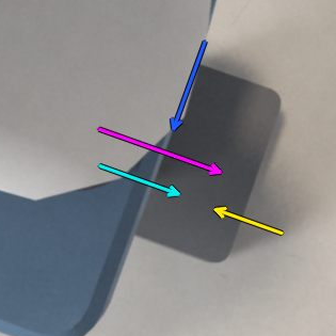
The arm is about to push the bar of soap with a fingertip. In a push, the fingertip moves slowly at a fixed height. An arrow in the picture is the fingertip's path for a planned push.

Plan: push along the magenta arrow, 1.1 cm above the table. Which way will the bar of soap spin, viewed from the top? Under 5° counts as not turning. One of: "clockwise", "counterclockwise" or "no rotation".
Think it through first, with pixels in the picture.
The push goes from (99, 129) to (219, 172).
In the picture, it goes mostly right.
The center of mass is at (196, 163).
The push's line passes through the center of mass.
Pushing right, through the center of mass, slides it with almost no turn.
Answer: no rotation
